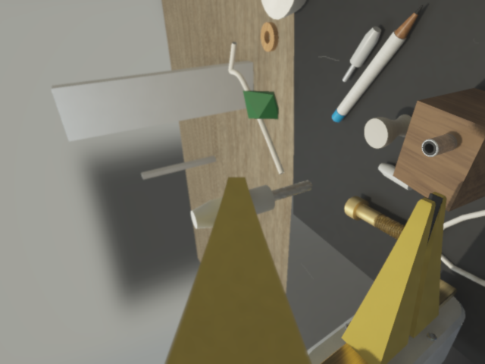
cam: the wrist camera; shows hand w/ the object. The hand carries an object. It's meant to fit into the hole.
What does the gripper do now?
It's lined up and straight, so push it straight in.
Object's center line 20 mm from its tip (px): [263, 198]
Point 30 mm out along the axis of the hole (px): [380, 163]
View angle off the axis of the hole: 38 degrees
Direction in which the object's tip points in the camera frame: [0.90, -0.25, 0.35]
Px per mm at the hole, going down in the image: 2.2
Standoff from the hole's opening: 65.9 mm
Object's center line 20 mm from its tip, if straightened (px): [263, 199]
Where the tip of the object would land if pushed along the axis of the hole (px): [429, 148]
